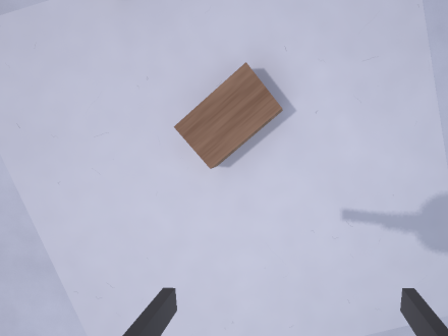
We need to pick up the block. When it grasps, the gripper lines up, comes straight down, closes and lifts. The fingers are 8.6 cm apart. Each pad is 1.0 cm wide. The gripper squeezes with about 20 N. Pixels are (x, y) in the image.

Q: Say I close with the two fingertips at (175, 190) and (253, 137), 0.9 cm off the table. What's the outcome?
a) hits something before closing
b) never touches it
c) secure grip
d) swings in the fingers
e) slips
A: a
